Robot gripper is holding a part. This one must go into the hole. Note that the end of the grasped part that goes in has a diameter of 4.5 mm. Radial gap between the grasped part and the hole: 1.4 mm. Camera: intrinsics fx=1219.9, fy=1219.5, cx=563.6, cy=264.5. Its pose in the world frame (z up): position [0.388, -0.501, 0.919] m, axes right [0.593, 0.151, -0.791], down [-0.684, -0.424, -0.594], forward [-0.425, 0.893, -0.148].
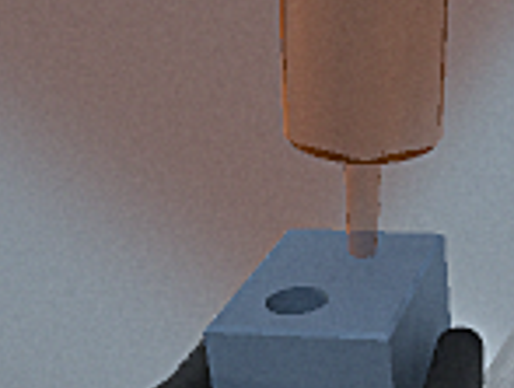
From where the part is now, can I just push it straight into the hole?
No. Tilt the part's tail end 5° to the left and 7° away from the viewer, pivoting on its leading end. Shift the part 8.4 mm to the left and 11.3 mm toward the viewer. Then slide it straight in.
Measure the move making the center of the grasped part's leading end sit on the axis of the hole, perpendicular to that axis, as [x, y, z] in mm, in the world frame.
[-2.3, -13.6, 2.9]
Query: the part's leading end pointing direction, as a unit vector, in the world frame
[-0.86, 0.08, -0.51]
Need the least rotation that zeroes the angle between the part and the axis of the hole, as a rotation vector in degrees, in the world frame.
[-3, -7, 3]
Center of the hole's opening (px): (297, 300)
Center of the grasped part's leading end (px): (362, 250)
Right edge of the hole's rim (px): (329, 296)
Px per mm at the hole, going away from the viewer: 3.7
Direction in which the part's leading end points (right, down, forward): [-0.09, 0.86, 0.51]
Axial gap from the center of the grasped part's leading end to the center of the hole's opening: 0.4 mm
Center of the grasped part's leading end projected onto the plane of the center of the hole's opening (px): (362, 253)
